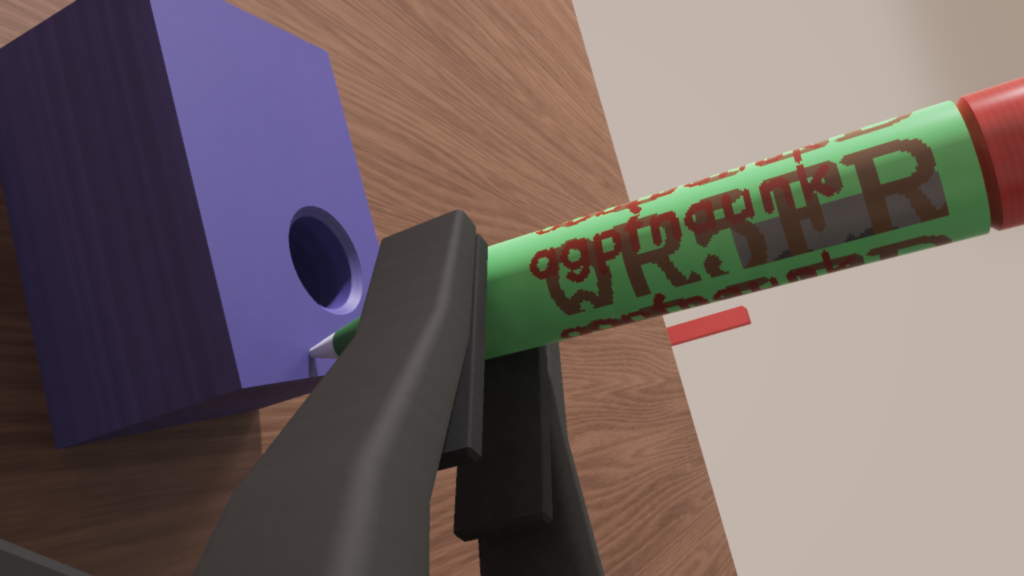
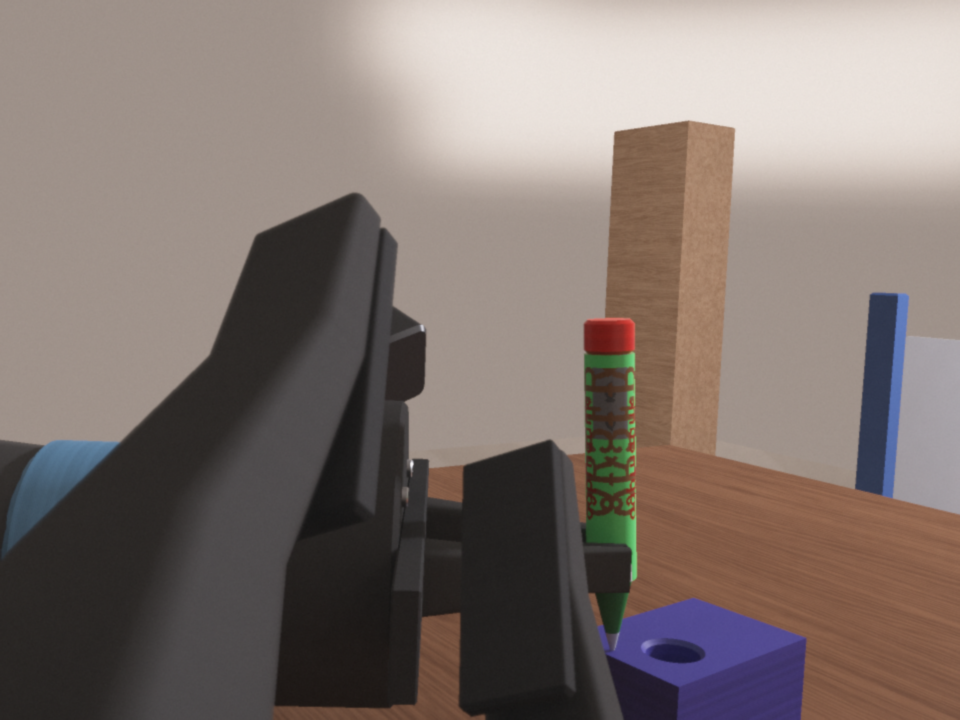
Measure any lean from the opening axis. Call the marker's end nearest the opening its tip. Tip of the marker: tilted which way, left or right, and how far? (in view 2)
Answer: 3° to the right
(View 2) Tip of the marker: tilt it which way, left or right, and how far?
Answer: 3° to the left
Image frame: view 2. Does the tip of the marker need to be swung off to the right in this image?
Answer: No.
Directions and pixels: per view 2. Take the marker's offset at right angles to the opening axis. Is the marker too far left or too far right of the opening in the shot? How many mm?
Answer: Left, 16 mm
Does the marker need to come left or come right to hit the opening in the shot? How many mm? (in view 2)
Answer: Right, 16 mm
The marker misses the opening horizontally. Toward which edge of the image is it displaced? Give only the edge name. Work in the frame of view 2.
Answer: left
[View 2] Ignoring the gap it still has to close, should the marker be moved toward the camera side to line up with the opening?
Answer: No
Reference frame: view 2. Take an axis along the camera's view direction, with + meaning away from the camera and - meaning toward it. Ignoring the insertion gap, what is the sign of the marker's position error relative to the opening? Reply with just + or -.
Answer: -
